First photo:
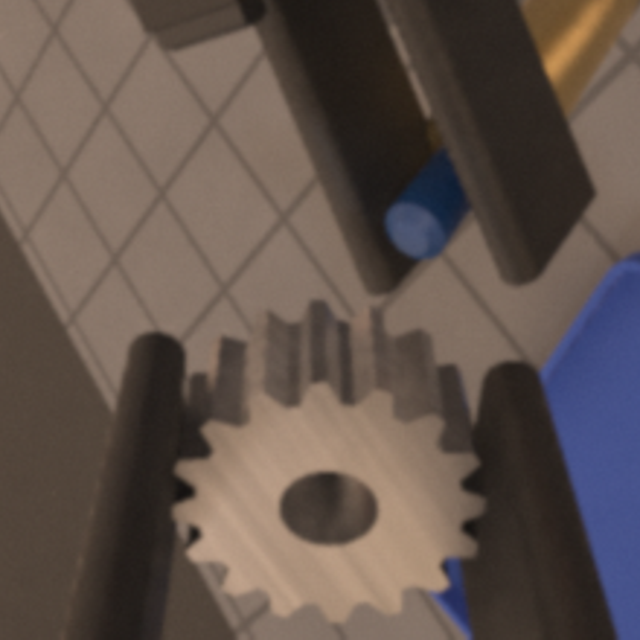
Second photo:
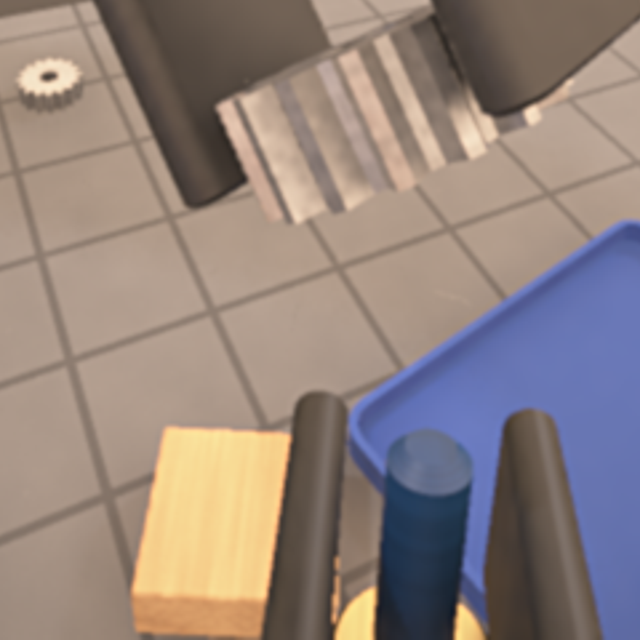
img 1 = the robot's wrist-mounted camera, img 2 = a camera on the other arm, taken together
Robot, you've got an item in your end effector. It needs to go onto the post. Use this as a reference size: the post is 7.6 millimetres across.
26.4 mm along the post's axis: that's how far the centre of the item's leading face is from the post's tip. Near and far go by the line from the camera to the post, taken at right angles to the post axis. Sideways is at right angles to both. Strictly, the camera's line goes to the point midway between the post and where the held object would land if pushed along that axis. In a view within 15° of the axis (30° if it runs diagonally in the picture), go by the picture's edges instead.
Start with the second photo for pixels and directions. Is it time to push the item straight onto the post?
Not yet. Tilt the item's rear end 29.2° right and 9.9° to the near side, pivoting on its leading end. Move the item 3.3 mm right and 1.8 mm to the near side. Then slide it straight on.
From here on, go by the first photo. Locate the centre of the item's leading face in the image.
[326, 417]
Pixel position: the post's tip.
[409, 239]
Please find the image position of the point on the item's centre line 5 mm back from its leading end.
[327, 461]
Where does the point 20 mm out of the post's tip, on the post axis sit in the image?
[324, 353]
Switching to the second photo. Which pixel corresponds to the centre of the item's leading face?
[417, 146]
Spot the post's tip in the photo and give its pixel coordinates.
[431, 446]
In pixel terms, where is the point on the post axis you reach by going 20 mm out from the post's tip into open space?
[451, 233]
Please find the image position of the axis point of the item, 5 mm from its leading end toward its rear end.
[392, 90]
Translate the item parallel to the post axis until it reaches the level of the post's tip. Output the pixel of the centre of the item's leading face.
[394, 426]
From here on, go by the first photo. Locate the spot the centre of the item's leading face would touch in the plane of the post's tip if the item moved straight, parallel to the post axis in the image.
[439, 252]
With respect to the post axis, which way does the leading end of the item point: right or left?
Left
